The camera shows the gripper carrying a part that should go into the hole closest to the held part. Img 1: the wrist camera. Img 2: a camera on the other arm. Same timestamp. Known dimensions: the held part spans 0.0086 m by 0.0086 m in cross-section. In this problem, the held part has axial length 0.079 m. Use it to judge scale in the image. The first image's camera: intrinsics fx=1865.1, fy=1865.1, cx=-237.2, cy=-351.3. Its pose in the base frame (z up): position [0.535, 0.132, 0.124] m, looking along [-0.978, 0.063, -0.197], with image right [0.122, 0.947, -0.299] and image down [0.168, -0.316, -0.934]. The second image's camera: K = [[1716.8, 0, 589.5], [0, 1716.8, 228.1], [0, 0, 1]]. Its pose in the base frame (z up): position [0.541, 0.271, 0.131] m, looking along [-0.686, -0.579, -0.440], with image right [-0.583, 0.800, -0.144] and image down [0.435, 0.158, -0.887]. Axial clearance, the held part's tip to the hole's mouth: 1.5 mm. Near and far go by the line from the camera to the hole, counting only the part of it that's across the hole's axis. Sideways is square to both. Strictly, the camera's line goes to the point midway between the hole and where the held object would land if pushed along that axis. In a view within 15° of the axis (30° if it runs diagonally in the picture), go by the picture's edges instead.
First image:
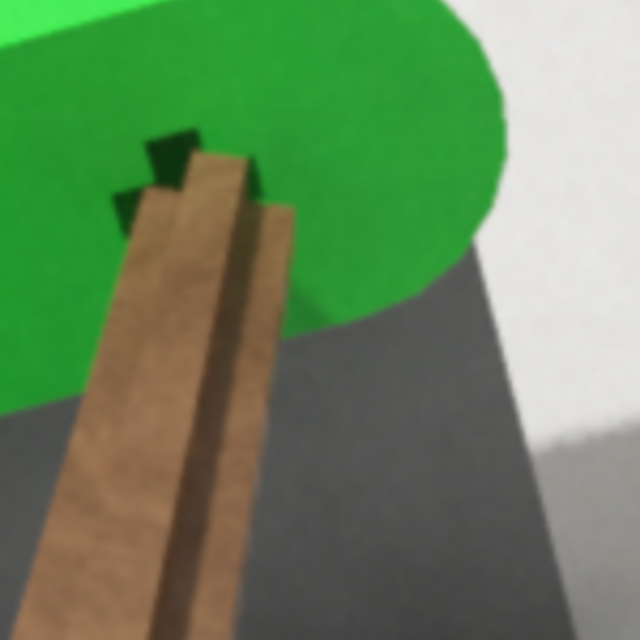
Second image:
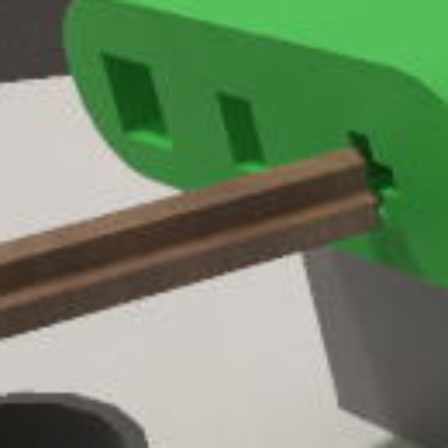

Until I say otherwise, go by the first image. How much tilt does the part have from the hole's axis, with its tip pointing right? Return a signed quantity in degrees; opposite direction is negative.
19
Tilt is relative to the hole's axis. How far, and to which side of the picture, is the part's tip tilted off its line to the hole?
19° to the right
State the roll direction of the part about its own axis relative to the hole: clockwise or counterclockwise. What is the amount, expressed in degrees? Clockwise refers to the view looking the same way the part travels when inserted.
15° clockwise
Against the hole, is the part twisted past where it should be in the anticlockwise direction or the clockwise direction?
clockwise
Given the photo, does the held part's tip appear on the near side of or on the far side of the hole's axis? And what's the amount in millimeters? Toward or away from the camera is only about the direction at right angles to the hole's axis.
0.9 mm to the far side
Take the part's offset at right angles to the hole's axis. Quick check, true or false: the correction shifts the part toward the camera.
True
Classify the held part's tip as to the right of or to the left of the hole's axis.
right
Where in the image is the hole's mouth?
x=189, y=199
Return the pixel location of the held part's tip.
x=219, y=216
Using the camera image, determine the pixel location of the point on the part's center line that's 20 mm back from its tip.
x=172, y=429
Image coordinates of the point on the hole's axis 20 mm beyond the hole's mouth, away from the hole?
x=274, y=400
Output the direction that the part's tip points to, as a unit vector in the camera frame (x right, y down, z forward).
[0.34, -0.25, 0.91]
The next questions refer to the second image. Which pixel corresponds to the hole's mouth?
x=366, y=173
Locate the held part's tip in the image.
x=365, y=188
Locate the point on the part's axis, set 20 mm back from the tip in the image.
x=167, y=244
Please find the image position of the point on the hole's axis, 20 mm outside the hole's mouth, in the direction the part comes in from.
x=201, y=257
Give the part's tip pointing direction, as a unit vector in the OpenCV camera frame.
[0.89, -0.28, 0.36]
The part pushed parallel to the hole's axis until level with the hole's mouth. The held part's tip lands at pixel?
x=376, y=182
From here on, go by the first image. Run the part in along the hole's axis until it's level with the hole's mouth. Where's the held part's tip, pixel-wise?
x=214, y=203
